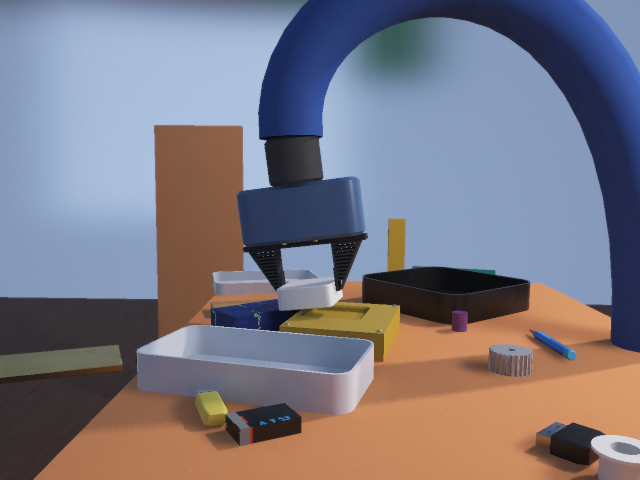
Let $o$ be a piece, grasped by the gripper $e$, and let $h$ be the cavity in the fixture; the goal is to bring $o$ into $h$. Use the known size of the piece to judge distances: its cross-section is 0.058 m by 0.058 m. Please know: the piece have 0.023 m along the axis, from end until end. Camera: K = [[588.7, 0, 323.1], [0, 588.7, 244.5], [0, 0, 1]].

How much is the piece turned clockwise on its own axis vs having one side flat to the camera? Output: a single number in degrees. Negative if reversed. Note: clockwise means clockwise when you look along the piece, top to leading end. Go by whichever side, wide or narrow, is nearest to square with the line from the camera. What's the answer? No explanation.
17
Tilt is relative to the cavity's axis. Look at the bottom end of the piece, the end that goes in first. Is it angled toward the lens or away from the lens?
toward
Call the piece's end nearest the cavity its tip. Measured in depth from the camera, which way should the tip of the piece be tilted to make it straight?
Away from the camera
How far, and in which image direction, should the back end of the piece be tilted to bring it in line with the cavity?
8° to the right
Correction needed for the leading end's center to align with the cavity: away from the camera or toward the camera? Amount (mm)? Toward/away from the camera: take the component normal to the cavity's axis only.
Can't tell exactly from this view: somewhere between 8.0 mm toward and 12.0 mm away. I'd look again from closer, or from another side.
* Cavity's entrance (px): [336, 311]
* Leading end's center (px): [311, 303]
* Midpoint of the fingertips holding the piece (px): [310, 292]
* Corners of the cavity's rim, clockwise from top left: [301, 315], [316, 303], [369, 307], [359, 319]
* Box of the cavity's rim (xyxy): [301, 303, 369, 319]
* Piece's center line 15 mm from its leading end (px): [310, 289]
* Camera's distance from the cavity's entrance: 63.3 cm
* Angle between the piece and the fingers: 0°
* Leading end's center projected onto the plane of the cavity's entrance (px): [311, 310]
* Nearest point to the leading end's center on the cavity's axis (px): [336, 304]
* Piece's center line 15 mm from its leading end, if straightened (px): [312, 289]
